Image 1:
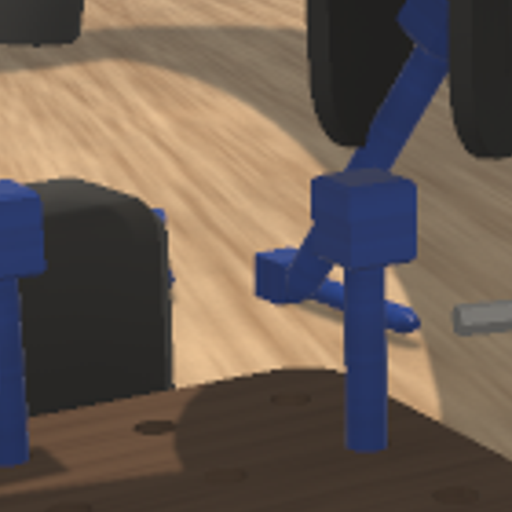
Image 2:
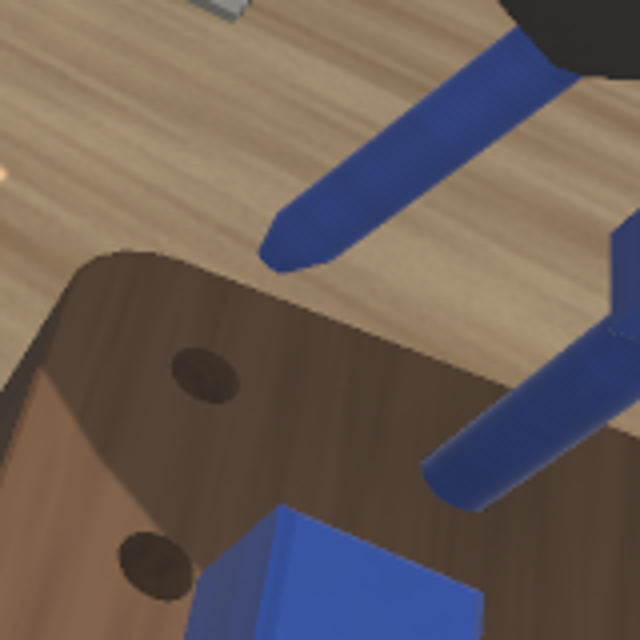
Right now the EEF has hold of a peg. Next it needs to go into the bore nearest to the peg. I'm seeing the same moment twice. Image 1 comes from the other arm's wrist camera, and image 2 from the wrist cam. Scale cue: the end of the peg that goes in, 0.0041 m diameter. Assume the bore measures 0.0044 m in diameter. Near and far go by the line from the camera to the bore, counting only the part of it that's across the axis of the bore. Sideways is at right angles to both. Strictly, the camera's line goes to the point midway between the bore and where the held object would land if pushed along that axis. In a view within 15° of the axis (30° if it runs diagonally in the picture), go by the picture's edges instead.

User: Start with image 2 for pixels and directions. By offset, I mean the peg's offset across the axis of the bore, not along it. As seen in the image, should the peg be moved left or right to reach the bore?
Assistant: Right
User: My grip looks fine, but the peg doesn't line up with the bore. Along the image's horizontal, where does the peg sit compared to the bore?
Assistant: To the left of it.
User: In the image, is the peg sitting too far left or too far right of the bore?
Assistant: Left
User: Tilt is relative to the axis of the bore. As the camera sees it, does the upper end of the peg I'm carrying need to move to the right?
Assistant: No
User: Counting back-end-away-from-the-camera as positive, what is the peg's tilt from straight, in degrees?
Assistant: 28 degrees
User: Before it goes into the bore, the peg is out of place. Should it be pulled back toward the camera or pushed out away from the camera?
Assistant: Pulled back
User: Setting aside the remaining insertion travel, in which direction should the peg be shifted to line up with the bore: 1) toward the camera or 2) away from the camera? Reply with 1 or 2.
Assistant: 1
